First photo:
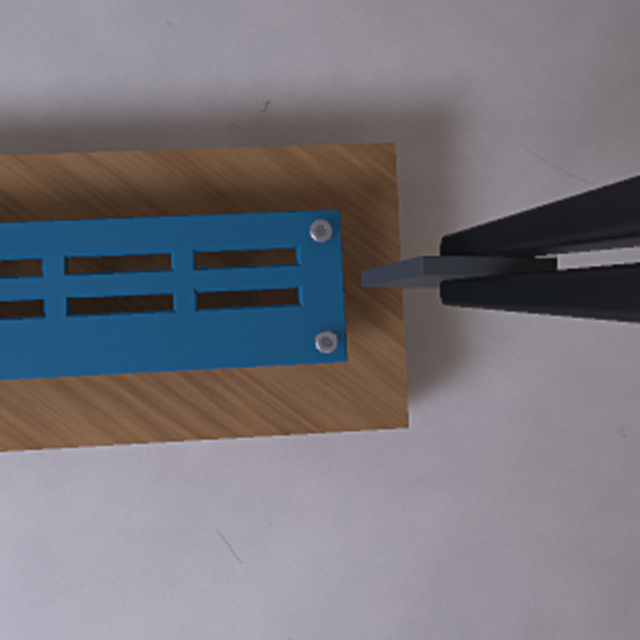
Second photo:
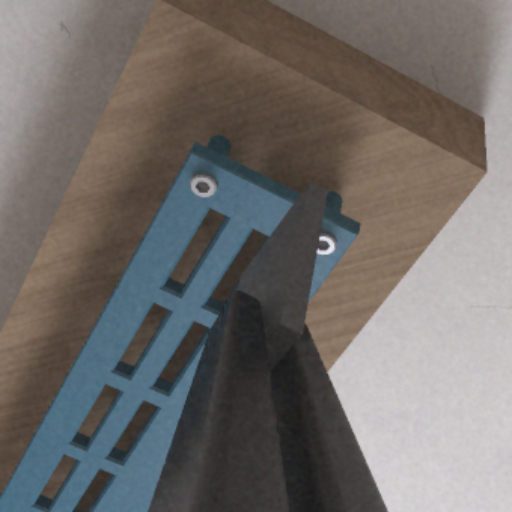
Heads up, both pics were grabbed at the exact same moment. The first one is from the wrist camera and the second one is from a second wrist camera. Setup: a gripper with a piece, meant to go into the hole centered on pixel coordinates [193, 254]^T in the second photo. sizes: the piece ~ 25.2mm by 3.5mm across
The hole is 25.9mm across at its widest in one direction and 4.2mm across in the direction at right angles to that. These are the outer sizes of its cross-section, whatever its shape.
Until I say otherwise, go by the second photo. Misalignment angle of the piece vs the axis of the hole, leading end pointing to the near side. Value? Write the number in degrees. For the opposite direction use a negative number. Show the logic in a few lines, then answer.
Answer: If it were straight, the piece would be seen about 40° from end-on
It's seen about 37° from end-on
Its back end leans 40 - 37 = 3° to the near side, so its leading end points to the far side
=> -3
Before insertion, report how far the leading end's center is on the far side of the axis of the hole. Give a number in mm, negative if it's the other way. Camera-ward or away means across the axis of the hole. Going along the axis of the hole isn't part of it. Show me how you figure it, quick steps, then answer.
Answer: Leading end at (283, 234), hole at (193, 254)
Gap along the axis ≈ 23.9 mm
Pushed straight in, it lands at (301, 160)
Its miss has a component of 121.5 px to the near side
Scale that way ≈ 3.76 px/mm
Offset = 121.5 / 3.76 = 32.3 mm
=> -32.3
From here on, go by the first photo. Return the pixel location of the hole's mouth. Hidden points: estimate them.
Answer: (247, 257)
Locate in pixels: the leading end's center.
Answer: (415, 279)
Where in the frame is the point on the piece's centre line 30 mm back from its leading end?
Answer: (476, 268)
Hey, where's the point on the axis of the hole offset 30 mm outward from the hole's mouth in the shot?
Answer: (264, 243)
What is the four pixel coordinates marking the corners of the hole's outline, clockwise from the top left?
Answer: (195, 251), (297, 246), (298, 263), (195, 267)
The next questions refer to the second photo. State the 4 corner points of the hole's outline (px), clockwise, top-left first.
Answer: (209, 209), (227, 218), (179, 295), (162, 287)
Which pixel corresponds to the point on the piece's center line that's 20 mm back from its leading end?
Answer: (265, 309)
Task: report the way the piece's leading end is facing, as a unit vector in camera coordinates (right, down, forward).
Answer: [0.06, -0.51, 0.86]
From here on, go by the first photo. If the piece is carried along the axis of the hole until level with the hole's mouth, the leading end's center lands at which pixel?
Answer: (384, 285)
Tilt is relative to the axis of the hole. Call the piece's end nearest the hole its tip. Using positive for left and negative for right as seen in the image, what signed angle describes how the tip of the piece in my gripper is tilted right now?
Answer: 2°
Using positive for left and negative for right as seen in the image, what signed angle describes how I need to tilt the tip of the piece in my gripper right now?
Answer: -2°
